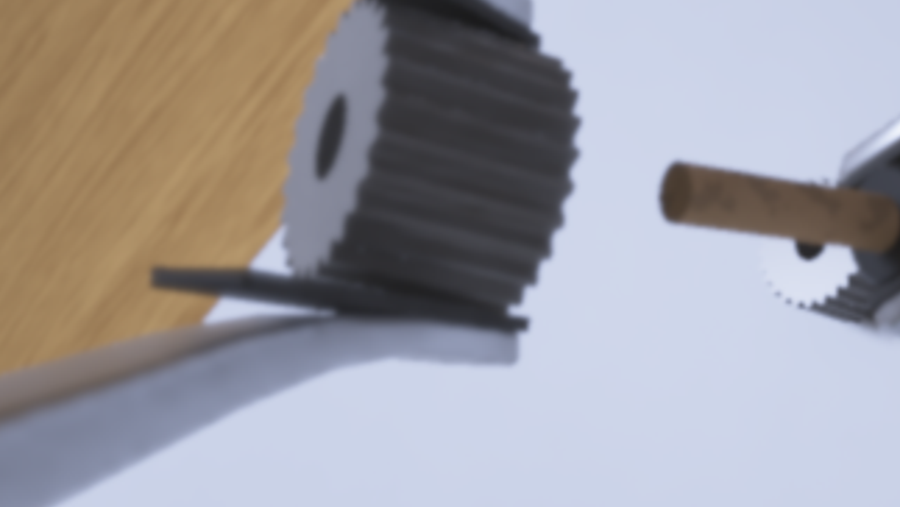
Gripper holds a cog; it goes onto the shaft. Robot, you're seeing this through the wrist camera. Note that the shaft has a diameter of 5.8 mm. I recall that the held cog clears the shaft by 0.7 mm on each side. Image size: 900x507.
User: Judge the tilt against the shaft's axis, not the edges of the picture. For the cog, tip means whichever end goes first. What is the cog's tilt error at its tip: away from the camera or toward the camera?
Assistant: The tip is off by 3° toward the camera.
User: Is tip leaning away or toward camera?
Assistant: toward
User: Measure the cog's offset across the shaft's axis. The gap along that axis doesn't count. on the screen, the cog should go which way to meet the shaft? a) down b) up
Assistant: b
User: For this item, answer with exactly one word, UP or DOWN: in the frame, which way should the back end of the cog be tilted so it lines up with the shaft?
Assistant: DOWN
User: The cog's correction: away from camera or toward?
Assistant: Toward the camera.
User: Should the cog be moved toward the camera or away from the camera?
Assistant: toward the camera
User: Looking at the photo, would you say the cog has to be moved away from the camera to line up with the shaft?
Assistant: No
